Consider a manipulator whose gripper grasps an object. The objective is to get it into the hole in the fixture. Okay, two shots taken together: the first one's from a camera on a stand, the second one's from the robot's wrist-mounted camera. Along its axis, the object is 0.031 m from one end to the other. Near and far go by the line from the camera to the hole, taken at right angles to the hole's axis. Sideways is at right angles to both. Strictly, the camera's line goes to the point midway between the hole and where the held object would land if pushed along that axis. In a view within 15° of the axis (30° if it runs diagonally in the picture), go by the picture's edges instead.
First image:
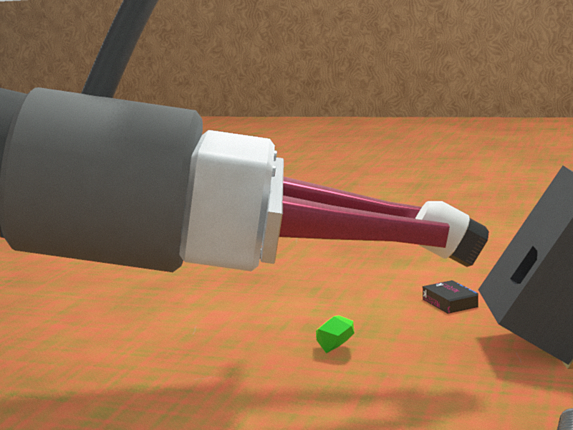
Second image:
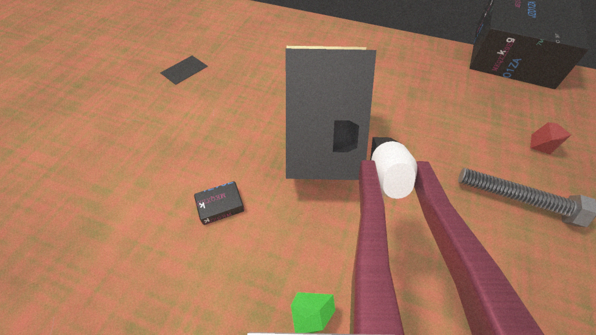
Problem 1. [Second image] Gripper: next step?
Tilt the object's tail end 3° to the right, pivoting on its tip. Shift the object 13 mm to the left and 11 mm toward the viewer. Then slide it straight in.
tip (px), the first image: (477, 248)
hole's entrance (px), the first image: (525, 266)
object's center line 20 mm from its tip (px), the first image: (440, 228)
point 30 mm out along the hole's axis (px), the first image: (473, 236)
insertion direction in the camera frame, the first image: [0.86, 0.49, 0.13]
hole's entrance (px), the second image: (345, 136)
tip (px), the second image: (384, 155)
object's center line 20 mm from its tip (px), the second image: (393, 171)
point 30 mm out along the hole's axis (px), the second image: (352, 151)
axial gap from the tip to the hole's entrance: 30 mm
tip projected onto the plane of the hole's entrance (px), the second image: (373, 139)
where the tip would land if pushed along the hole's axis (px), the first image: (531, 280)
